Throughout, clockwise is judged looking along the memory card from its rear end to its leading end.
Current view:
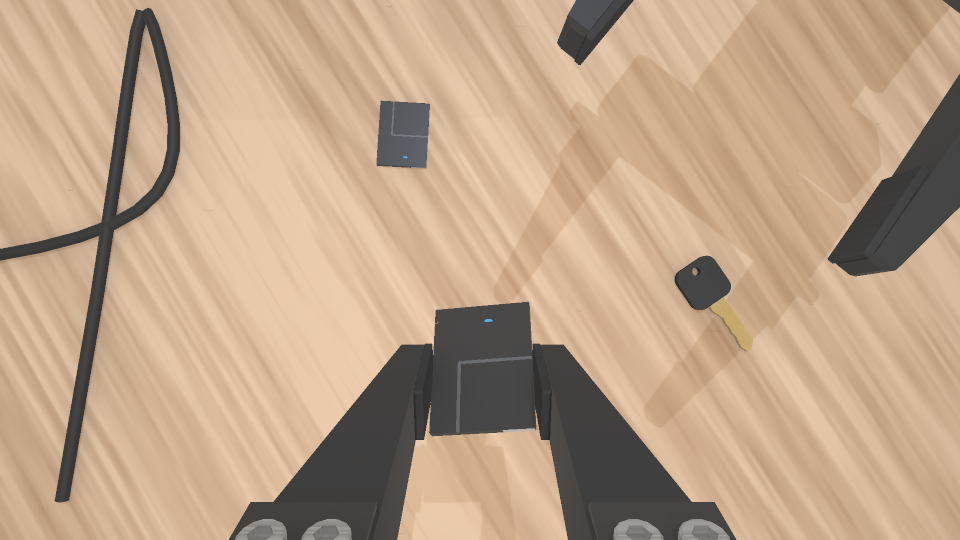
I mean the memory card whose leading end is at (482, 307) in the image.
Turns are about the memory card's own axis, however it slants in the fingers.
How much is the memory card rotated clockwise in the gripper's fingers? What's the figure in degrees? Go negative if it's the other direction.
-10

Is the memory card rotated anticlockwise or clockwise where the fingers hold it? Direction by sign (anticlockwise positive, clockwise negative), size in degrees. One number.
10
